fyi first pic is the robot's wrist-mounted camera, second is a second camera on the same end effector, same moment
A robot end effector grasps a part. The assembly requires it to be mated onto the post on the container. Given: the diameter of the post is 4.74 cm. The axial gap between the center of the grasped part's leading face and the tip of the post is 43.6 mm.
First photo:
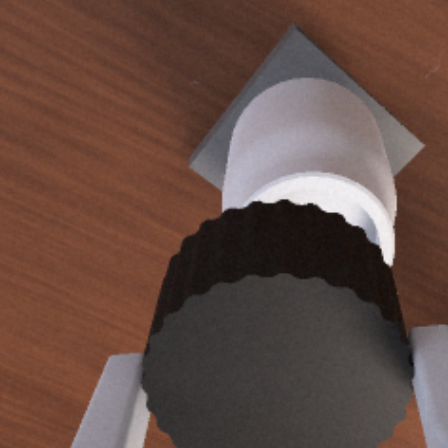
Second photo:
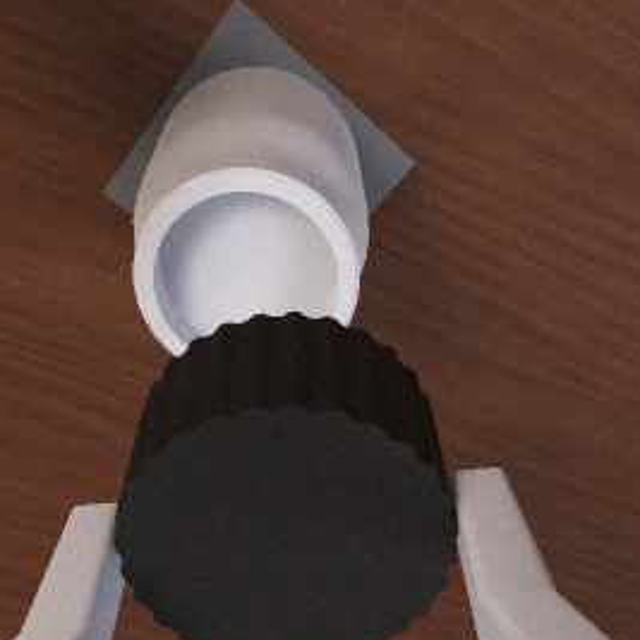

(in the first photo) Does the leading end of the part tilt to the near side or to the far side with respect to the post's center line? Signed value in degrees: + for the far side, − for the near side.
0
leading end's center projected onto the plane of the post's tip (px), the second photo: (289, 333)
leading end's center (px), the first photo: (278, 307)
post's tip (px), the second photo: (246, 285)
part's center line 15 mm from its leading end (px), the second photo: (287, 499)
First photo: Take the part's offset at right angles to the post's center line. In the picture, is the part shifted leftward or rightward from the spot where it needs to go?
It's shifted leftward.
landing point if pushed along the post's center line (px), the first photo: (280, 217)
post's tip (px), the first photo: (311, 252)
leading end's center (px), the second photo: (287, 448)
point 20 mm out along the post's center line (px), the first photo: (313, 291)
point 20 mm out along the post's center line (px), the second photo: (241, 330)
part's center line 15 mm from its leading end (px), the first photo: (278, 348)
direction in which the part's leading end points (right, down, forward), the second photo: [0.01, -0.63, 0.78]
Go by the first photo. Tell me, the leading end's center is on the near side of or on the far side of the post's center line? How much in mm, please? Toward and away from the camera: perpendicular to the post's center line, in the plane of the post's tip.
11 mm to the near side
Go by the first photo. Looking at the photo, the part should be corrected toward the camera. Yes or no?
No
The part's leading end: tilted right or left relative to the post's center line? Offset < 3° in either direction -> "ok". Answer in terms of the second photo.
ok
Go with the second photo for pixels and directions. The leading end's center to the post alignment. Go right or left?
left
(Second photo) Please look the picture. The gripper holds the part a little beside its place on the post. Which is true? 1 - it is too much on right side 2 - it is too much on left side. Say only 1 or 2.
1
